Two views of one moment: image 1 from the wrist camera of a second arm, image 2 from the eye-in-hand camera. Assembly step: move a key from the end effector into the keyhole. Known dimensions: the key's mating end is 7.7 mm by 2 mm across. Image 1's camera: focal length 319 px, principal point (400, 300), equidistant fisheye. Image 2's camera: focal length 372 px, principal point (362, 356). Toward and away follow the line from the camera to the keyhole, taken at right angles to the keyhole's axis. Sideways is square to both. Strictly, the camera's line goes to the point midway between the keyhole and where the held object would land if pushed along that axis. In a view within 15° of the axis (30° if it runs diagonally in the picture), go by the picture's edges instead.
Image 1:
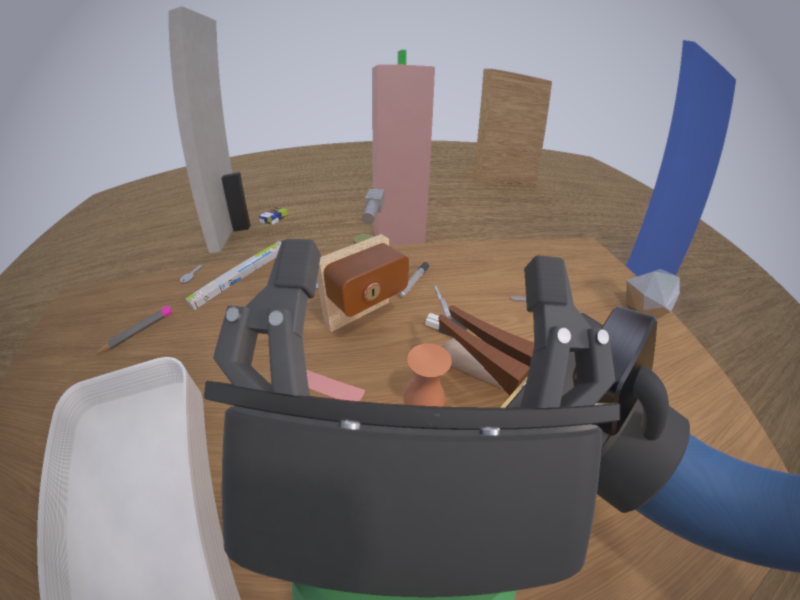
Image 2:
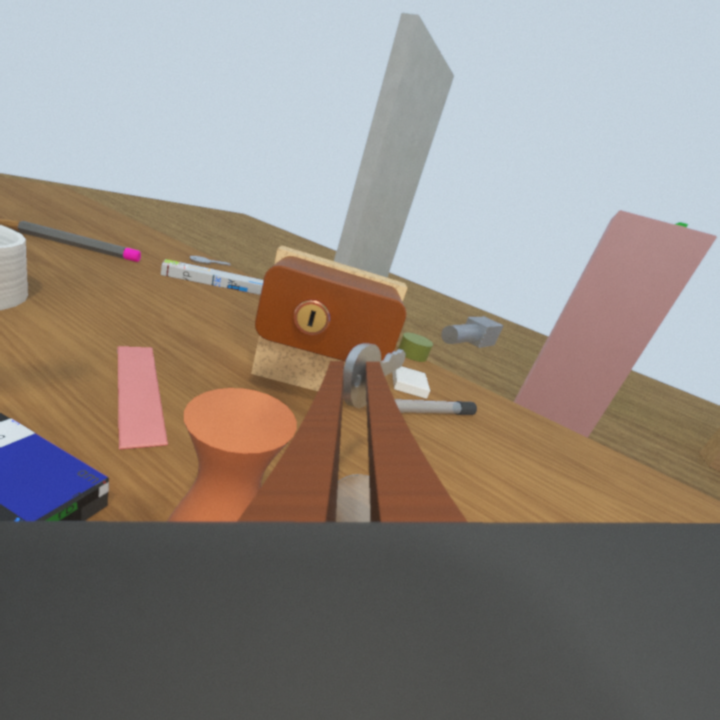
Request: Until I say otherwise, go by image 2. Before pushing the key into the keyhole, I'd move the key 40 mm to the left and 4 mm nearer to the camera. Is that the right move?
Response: Not yet. Tilt the key's tail end 30° to the right and 9° further from the camera, pivoting on its tip. Twist it 16° clockwise, as seen from its tail end. Then make that move, and slide it straight in.
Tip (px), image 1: (435, 286)
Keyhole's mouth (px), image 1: (373, 292)
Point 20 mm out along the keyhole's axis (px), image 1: (388, 304)
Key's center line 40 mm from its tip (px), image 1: (448, 318)
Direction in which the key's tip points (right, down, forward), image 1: [-0.16, -0.62, 0.77]
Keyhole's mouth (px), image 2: (311, 318)
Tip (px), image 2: (402, 355)
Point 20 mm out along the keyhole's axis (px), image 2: (306, 332)
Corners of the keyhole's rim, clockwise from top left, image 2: (311, 309), (316, 311), (312, 327), (307, 325)
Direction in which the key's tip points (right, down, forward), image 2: [0.48, -0.19, 0.85]
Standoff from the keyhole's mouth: 33 mm
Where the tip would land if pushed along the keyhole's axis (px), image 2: (395, 329)
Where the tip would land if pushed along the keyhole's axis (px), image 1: (409, 269)

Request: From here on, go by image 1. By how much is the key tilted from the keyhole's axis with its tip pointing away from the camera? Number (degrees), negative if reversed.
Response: 22

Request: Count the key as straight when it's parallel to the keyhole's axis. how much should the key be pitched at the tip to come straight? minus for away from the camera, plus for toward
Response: +22°

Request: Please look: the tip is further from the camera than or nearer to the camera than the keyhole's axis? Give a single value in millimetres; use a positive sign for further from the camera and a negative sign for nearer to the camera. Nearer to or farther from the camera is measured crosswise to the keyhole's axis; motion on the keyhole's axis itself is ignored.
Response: 22

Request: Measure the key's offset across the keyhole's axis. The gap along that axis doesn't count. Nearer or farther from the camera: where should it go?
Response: nearer

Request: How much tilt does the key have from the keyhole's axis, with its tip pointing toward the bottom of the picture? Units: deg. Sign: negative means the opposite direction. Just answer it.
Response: -23

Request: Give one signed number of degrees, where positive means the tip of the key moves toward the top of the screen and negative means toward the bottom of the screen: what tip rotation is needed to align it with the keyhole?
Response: -23

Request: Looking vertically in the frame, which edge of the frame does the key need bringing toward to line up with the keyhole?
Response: The bottom edge

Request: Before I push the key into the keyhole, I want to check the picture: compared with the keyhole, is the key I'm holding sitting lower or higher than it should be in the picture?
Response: higher
